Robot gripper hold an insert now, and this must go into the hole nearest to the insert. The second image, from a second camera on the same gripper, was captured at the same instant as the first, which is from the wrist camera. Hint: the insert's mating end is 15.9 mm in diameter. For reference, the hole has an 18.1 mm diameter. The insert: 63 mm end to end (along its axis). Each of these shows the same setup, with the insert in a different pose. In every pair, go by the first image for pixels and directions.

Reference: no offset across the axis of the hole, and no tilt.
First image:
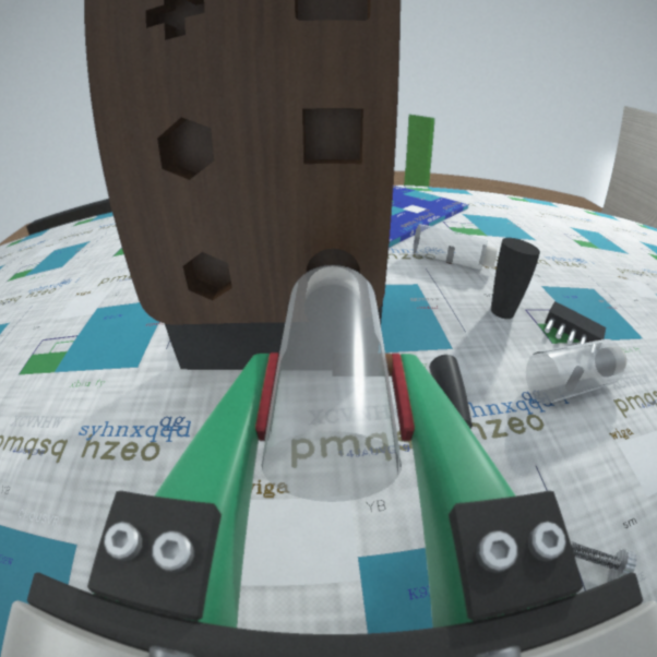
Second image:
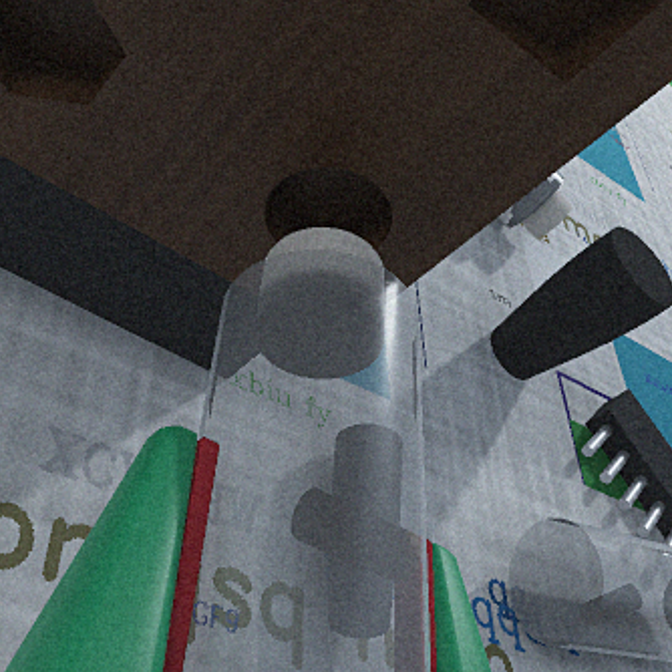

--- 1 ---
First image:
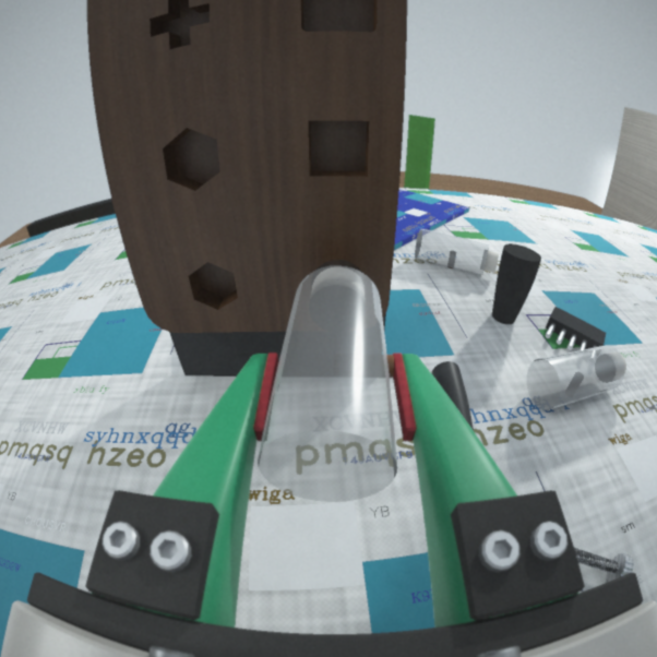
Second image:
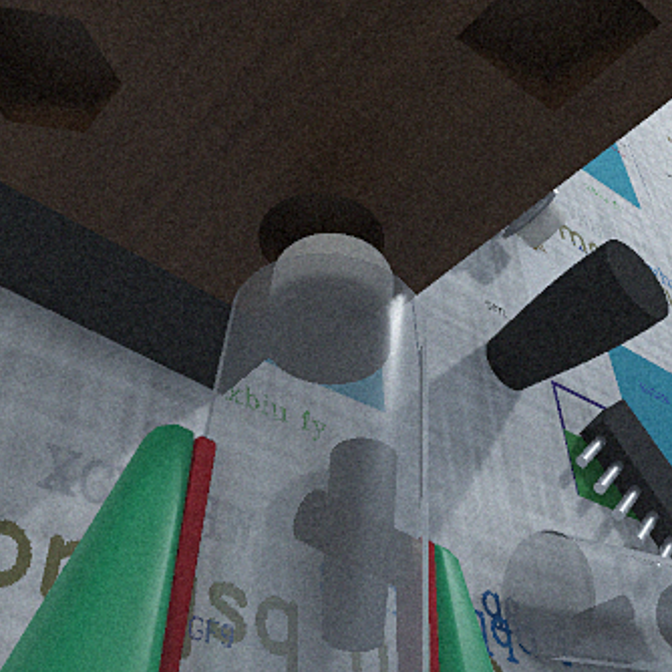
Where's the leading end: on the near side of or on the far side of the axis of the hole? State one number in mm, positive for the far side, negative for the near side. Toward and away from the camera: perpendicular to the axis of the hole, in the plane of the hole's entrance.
-3.5
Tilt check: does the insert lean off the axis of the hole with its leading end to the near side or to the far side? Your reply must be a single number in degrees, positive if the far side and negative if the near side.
0

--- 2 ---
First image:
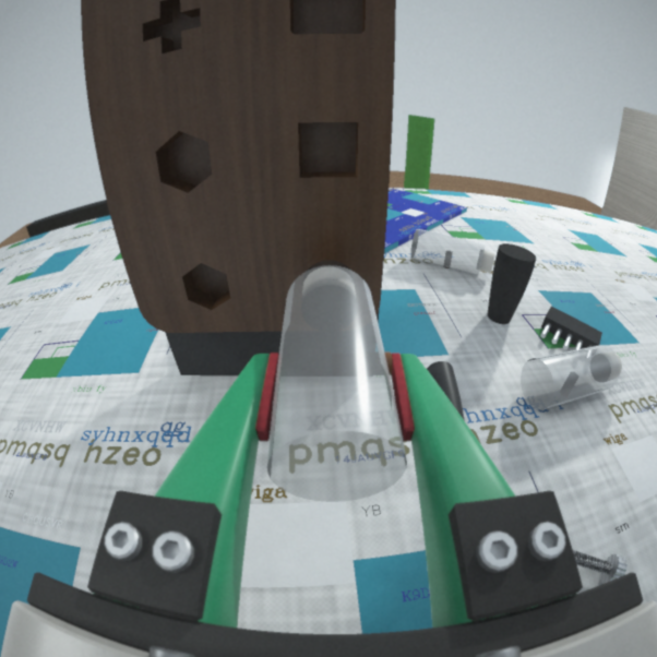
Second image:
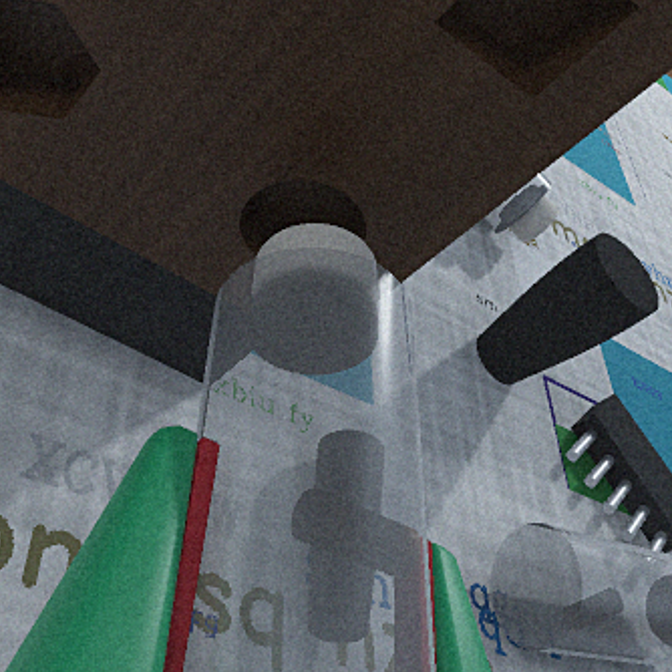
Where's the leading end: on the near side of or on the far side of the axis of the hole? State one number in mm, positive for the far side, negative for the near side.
-4.2
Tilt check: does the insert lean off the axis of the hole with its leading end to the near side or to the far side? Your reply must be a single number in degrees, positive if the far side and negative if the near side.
0
